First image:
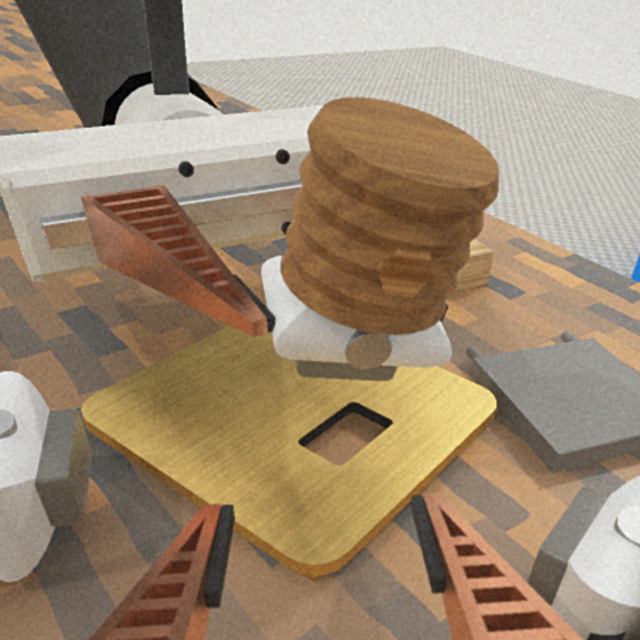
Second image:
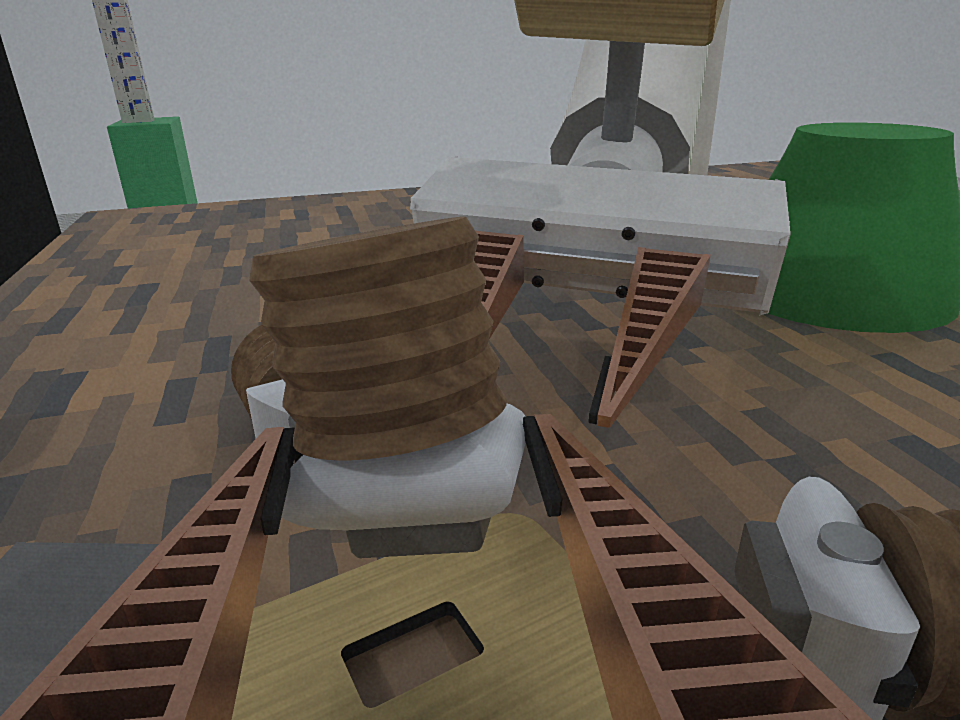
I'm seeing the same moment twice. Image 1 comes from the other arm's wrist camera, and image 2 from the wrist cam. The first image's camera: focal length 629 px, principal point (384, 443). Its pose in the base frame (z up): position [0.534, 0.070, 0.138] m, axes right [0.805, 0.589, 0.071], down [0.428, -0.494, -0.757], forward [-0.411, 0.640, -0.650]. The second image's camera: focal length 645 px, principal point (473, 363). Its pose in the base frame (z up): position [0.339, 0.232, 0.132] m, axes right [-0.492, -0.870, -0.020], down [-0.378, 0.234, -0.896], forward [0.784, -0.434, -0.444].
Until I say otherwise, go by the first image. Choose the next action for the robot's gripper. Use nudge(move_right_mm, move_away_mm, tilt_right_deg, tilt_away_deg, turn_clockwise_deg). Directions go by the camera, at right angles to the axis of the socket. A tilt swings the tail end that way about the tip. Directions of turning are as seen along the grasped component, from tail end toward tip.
nudge(2.7, 5.2, -13, 7, -39)

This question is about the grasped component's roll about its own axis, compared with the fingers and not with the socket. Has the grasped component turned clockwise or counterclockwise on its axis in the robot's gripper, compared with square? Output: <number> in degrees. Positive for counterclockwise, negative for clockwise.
-17
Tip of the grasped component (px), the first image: (340, 359)
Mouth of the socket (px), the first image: (346, 431)
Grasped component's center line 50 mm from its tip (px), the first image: (392, 199)
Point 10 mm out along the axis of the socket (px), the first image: (347, 407)
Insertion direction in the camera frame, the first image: [-0.07, 0.76, 0.65]
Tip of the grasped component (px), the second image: (425, 533)
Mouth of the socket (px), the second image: (412, 650)
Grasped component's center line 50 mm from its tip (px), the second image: (376, 307)
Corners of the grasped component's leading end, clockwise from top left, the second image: (378, 518), (492, 510), (480, 551), (353, 558)
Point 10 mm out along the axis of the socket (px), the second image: (409, 619)
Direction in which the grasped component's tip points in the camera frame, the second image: [0.17, 0.95, 0.25]
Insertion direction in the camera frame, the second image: [0.02, 0.90, 0.44]
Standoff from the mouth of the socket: 0.031 m
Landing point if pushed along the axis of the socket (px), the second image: (432, 636)
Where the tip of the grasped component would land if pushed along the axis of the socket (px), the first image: (338, 441)

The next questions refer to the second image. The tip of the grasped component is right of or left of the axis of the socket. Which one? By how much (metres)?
Right, 0.005 m

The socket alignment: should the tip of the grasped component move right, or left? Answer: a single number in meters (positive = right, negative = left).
-0.005
